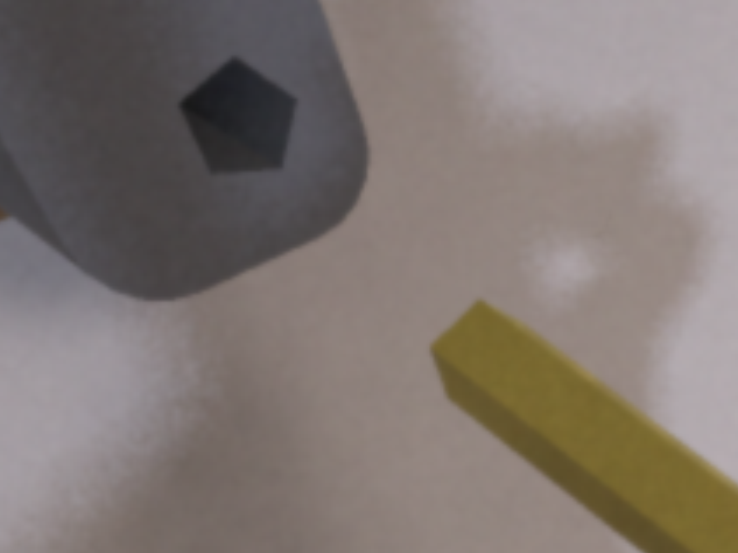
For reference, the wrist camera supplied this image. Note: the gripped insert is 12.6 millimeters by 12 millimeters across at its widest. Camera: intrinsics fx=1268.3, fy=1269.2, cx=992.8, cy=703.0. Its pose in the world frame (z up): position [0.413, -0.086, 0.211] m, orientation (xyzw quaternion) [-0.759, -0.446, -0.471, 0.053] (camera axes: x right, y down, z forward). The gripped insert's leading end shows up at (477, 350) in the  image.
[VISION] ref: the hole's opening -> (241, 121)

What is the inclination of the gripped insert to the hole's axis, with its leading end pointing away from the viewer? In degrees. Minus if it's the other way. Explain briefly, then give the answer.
Leading end at (477, 350)
30 mm back along its center line: (657, 489)
If it were straight, that would be at (653, 466)
The difference has a component of 16.7 px away from the viewer
At about 6.07 px/mm, that's 16.7 / 6.07 = 2.8 mm
Its rear end leans asin(2.8 / 30) = 5° that way, so its leading end points toward the viewer
=> -5

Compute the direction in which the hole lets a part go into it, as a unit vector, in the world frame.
[-0.26, 0.00, -0.97]

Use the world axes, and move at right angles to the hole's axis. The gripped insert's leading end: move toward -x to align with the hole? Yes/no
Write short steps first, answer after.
Move toward the bottom of the picture ≈ -7.6 mm, along [0.55, -0.82, -0.15]
Move away from the viewer ≈ -11.1 mm, along [0.79, 0.57, -0.21]
x: -7.6 × 0.55 + -11.1 × 0.79 = -12.9 mm
=> Yes

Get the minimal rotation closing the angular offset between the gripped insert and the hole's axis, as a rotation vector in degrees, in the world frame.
[0, -6, 0]

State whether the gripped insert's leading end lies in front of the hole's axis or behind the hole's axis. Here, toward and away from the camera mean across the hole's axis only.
Behind
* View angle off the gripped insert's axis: 48°

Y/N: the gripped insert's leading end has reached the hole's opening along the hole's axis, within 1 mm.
No
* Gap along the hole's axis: 38.0 mm
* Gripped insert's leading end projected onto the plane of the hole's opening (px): (287, 224)
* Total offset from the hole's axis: 13.5 mm
